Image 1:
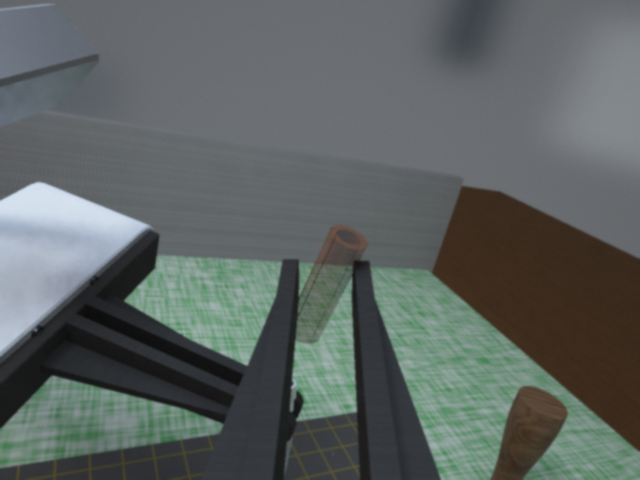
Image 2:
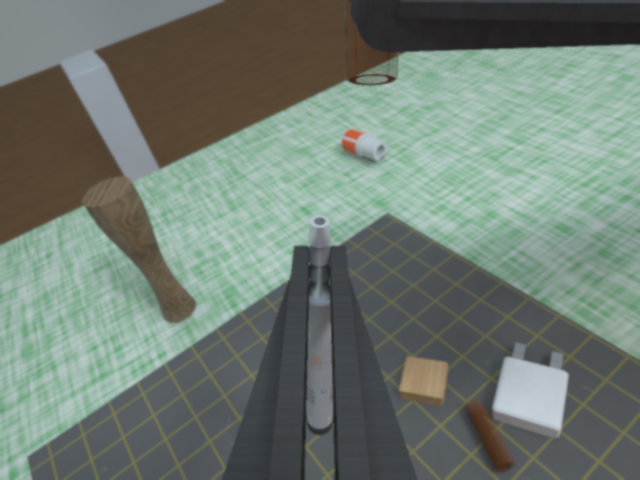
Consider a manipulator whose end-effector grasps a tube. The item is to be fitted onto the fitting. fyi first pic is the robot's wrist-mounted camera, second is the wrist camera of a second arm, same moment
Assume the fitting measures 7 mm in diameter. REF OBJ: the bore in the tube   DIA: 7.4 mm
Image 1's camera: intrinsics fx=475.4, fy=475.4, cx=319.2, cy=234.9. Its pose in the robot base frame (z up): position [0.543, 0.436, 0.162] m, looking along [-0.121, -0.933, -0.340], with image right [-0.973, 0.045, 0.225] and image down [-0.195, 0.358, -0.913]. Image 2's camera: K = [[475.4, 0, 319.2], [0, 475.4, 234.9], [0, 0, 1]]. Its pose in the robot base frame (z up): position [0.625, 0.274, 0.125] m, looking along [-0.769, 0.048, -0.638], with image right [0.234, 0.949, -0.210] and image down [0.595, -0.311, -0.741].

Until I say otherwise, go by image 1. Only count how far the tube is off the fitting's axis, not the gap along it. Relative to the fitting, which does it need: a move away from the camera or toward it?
away
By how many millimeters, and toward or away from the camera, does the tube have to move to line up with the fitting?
12 mm away from the camera.
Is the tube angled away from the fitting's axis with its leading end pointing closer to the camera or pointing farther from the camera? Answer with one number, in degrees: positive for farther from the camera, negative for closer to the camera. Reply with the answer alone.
-1
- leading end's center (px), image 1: [303, 331]
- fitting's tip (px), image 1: [289, 383]
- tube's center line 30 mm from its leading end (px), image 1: [337, 260]
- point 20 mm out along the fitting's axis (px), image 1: [296, 346]
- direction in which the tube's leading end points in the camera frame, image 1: [-0.35, 0.79, 0.49]
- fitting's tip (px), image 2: [319, 221]
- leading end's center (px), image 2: [372, 79]
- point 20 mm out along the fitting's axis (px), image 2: [319, 160]
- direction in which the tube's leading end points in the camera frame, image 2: [0.05, 0.86, 0.51]
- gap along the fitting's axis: 40 mm
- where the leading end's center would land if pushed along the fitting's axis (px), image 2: [361, 214]
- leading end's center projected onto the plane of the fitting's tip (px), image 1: [288, 409]
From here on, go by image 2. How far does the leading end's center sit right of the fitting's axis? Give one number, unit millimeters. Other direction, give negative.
+12
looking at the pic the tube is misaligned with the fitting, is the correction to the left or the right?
to the left
